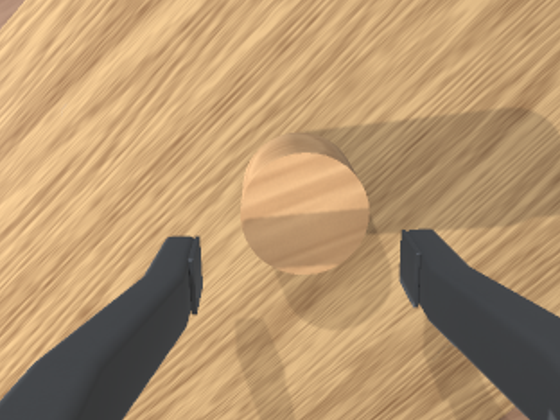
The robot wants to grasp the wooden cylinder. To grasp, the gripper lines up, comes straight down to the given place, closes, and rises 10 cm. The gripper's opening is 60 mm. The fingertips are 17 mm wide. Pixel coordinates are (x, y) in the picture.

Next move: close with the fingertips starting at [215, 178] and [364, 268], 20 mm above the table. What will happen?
It's held firmly, and lifts cleanly.
